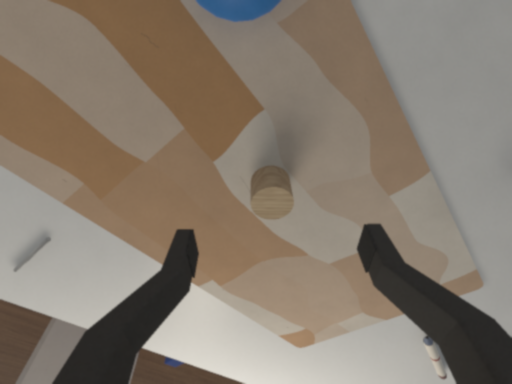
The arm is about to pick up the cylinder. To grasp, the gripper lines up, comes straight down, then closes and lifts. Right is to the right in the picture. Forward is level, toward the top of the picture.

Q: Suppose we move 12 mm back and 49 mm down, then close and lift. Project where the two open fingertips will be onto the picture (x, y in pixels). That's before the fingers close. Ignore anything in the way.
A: (210, 195) and (332, 192)

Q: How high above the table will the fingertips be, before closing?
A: 11 mm

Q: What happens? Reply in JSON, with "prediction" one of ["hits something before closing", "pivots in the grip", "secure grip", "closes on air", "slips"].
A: {"prediction": "secure grip"}

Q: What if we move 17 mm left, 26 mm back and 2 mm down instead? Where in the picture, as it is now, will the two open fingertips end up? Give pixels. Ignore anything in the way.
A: (171, 271) and (316, 267)

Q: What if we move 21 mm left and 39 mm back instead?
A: (167, 289) and (306, 285)
